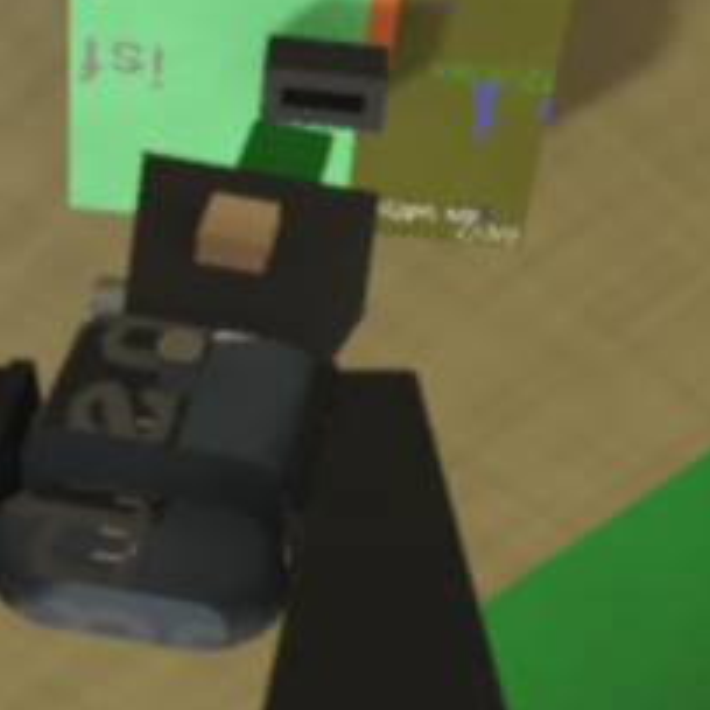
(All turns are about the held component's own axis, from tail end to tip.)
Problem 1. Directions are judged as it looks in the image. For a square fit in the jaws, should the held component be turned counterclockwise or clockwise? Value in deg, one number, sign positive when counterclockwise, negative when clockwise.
9

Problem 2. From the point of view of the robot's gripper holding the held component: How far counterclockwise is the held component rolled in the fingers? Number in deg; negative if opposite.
-9
